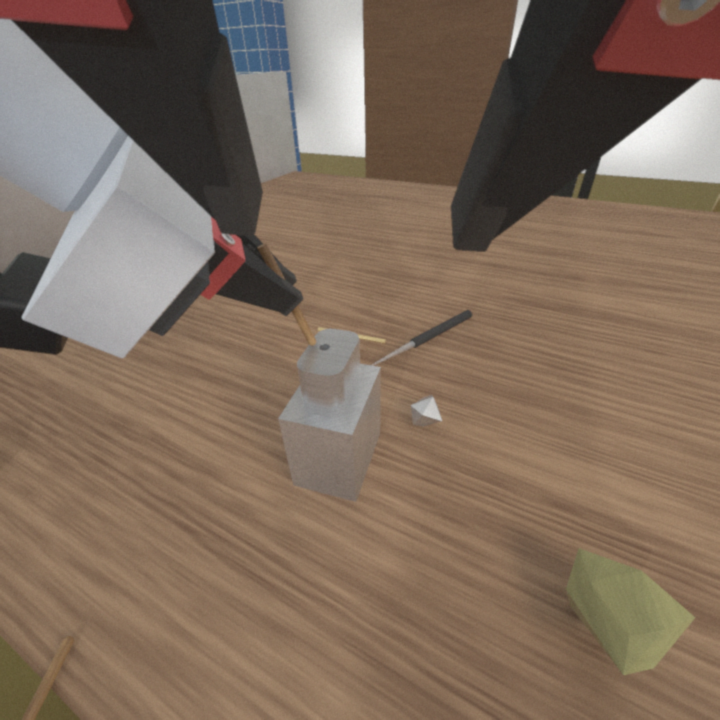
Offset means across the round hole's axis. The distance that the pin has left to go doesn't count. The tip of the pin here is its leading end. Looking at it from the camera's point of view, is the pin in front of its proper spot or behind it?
behind
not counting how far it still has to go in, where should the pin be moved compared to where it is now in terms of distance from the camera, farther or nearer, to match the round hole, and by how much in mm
nearer, 2.5 mm
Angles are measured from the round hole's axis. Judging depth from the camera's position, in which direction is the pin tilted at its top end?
Away from the camera's position
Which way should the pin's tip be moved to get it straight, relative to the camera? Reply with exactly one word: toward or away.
away
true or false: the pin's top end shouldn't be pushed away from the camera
true
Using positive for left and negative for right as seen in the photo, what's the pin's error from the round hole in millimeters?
+5.4 mm
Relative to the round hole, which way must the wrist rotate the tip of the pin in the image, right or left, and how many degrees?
Left, 19 degrees
